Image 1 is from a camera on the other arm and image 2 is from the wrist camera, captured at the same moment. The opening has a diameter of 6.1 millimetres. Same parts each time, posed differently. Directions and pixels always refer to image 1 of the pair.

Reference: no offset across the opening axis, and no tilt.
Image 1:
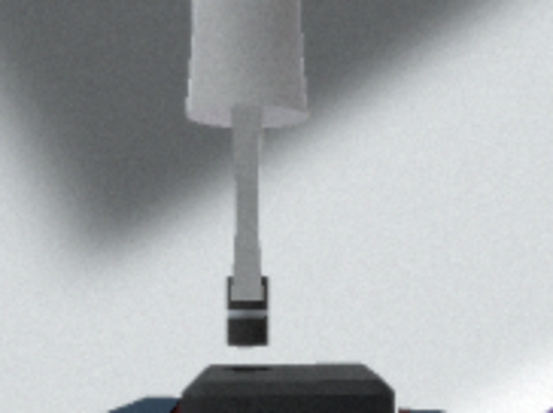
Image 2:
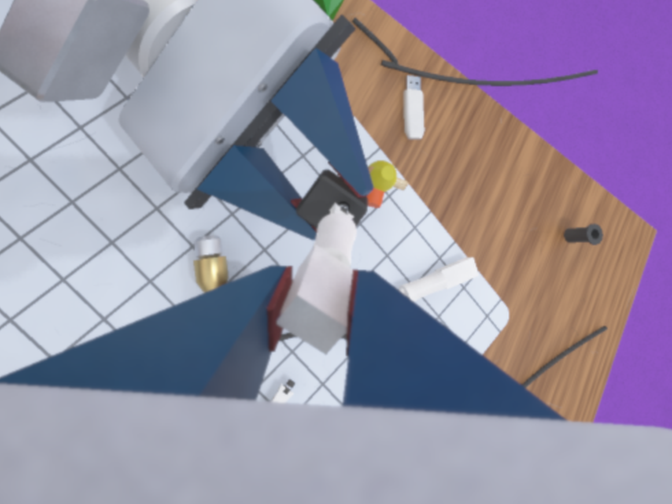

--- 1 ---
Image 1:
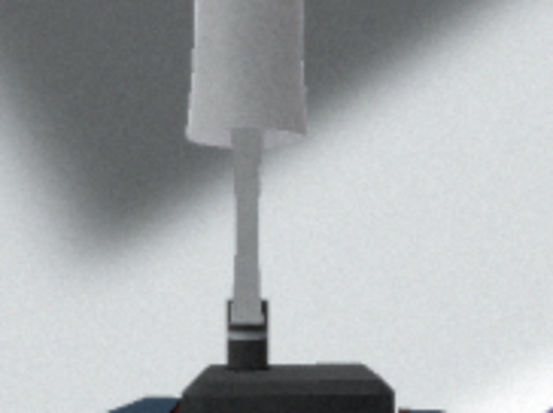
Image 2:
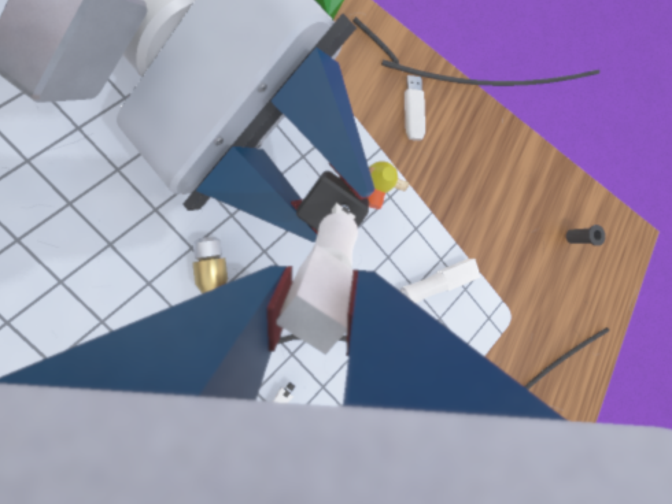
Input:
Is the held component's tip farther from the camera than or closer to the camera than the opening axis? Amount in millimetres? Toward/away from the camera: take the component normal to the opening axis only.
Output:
Farther, 0.2 mm
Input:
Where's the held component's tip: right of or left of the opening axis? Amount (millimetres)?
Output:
Left, 0.1 mm
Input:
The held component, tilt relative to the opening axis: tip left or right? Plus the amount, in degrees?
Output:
0 degrees
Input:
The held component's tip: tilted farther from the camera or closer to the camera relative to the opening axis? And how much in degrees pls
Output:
0 degrees
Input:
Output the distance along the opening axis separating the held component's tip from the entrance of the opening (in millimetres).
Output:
0.2 mm

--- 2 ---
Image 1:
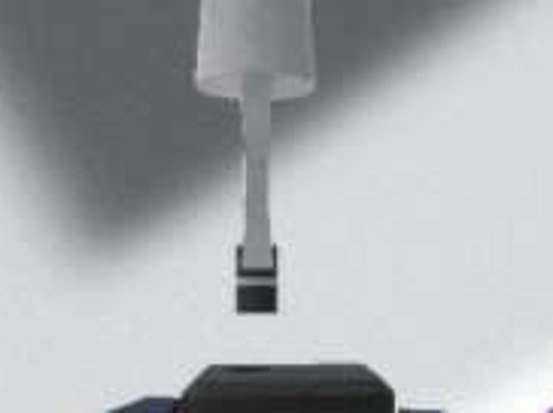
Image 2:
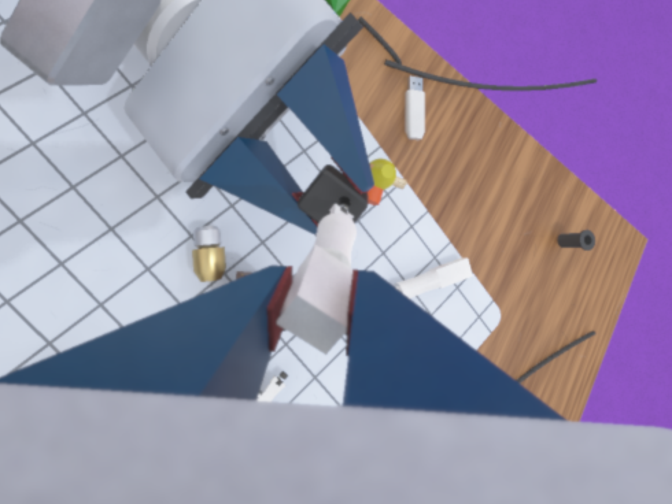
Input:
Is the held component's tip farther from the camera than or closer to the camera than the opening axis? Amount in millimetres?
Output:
Farther, 0.7 mm
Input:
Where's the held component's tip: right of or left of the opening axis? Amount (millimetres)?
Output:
Right, 1.1 mm
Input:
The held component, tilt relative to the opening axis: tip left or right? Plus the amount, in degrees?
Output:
0 degrees
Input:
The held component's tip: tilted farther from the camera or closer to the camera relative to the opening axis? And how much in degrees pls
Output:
0 degrees
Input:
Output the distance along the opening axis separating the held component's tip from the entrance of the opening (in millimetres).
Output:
6.9 mm

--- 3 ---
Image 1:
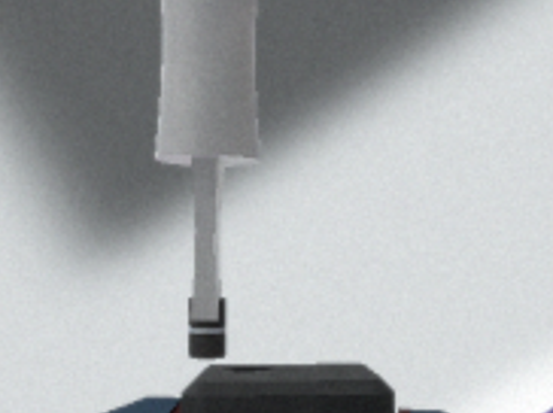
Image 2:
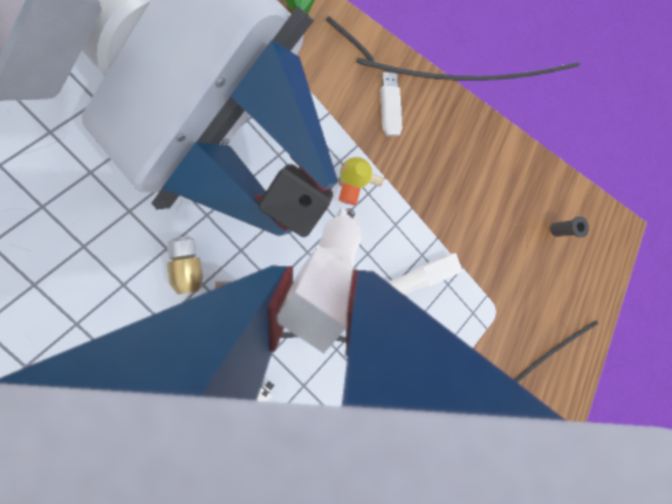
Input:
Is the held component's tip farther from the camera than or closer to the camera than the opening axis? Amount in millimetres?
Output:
Farther, 20.3 mm
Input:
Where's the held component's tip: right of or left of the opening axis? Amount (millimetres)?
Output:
Left, 5.5 mm
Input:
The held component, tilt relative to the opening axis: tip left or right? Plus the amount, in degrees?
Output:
Left, 1 degree
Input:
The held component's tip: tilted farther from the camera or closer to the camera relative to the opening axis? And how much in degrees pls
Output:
Farther, 2 degrees
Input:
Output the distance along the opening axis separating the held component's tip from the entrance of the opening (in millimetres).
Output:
0.3 mm

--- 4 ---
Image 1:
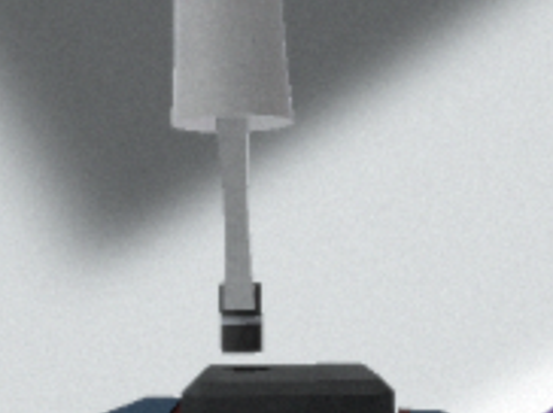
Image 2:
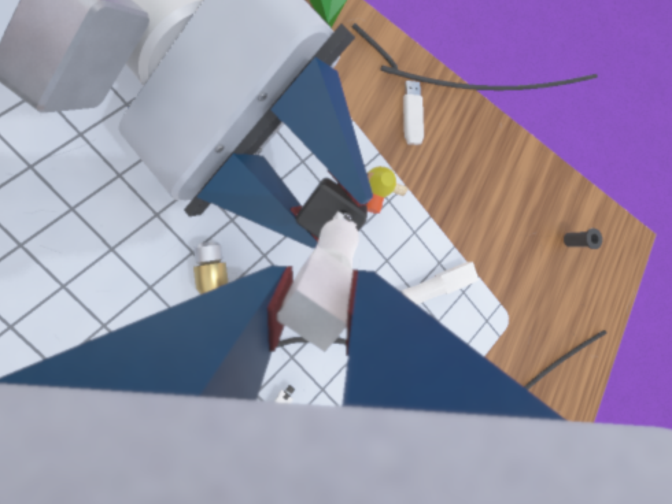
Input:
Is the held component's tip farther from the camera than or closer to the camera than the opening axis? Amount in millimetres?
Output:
Farther, 1.5 mm
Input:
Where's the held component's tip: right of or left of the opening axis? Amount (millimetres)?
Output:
Left, 0.7 mm
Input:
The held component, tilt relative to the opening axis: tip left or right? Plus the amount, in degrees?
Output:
Right, 2 degrees
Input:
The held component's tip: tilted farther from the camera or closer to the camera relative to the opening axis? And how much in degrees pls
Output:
Farther, 3 degrees
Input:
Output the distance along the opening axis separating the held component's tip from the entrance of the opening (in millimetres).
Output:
2.1 mm

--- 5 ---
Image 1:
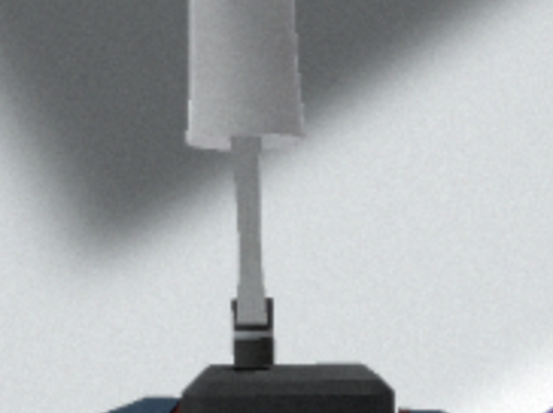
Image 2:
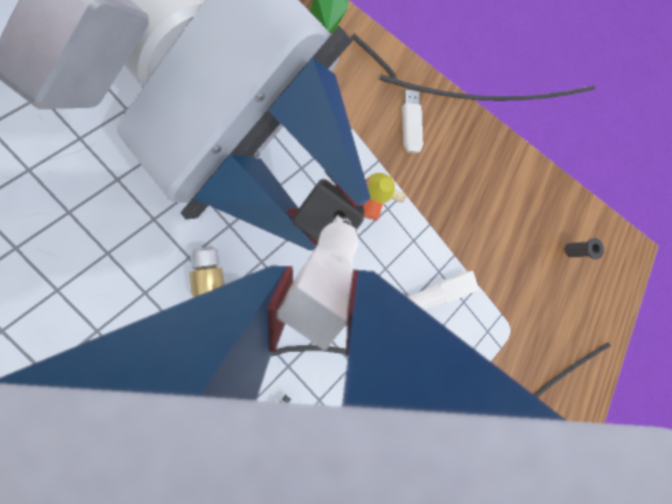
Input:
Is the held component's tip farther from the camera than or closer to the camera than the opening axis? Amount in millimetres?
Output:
Farther, 3.8 mm
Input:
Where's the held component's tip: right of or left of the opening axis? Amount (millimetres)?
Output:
Right, 0.8 mm
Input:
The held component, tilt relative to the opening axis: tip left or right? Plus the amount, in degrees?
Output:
Right, 2 degrees
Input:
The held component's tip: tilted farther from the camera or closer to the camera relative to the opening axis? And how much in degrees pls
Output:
Farther, 2 degrees
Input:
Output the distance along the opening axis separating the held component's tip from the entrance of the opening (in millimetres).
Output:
0.3 mm
